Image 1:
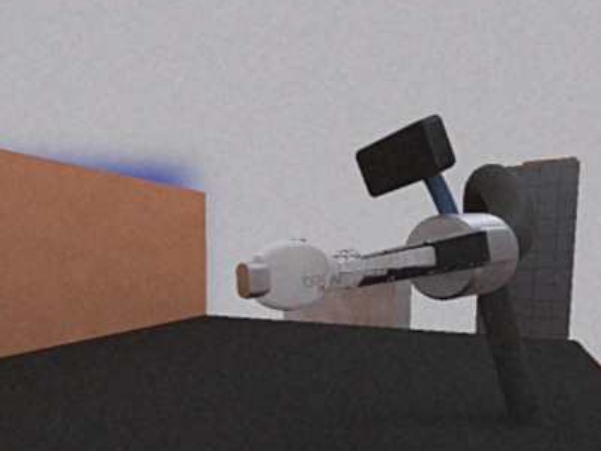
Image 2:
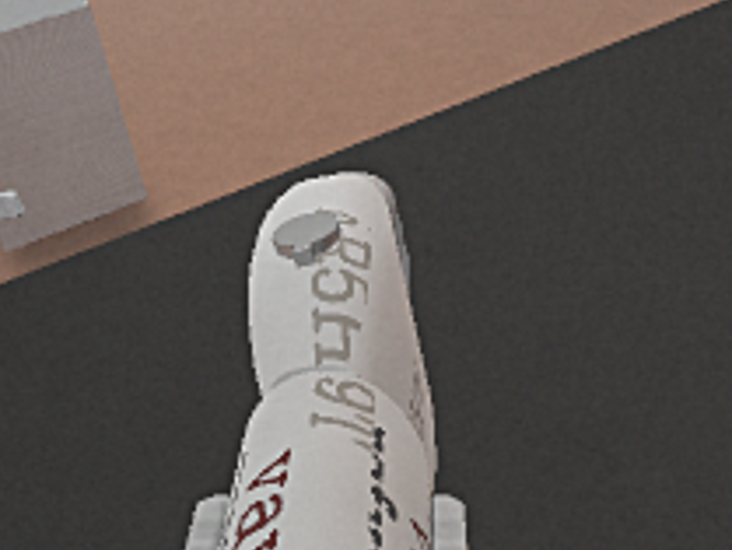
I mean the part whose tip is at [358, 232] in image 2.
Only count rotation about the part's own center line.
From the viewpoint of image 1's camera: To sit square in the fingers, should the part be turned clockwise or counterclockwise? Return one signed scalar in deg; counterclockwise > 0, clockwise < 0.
+11
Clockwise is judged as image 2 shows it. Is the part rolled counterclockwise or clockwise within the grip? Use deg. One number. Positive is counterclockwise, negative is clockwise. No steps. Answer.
+11
